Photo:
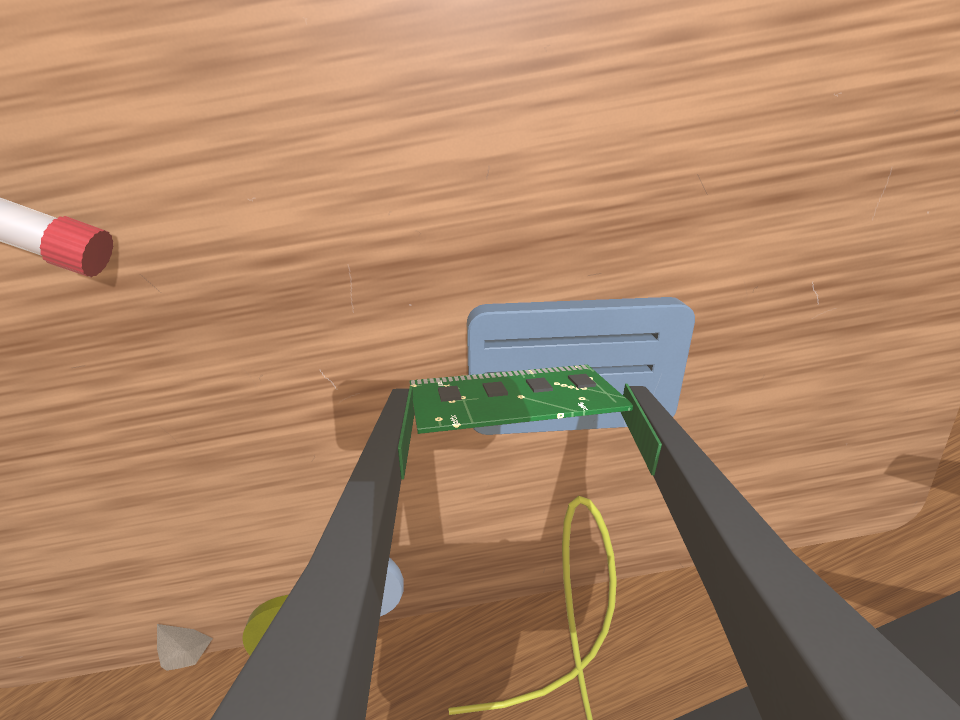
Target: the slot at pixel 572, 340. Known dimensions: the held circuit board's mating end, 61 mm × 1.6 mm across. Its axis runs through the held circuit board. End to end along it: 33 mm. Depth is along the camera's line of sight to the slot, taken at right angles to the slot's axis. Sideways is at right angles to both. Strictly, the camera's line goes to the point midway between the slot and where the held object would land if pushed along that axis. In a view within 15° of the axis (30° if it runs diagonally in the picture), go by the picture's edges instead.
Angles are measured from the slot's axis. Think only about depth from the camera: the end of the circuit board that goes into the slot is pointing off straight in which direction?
Away from the camera
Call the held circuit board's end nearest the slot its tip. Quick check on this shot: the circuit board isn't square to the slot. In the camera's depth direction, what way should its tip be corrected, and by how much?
Toward the camera, 2°
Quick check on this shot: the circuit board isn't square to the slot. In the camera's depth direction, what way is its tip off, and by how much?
Away from the camera, 2°
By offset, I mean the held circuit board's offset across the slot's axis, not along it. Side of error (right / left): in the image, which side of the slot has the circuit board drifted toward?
Left
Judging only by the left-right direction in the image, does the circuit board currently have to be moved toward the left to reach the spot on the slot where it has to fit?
No
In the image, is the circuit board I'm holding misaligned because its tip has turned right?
No
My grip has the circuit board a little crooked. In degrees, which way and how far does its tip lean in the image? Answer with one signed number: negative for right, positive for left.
9°
